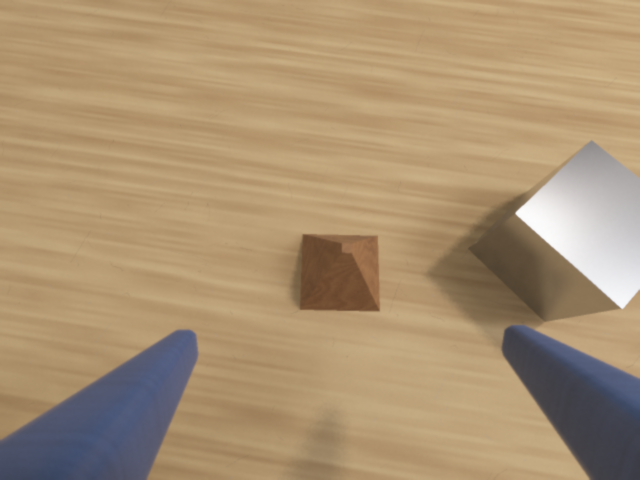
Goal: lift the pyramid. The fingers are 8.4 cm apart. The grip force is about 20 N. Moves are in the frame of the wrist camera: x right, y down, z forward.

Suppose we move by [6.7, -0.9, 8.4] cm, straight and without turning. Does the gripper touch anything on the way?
Yes

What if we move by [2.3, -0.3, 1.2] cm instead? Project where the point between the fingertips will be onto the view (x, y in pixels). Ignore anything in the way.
[423, 323]

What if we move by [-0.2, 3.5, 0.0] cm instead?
[344, 470]
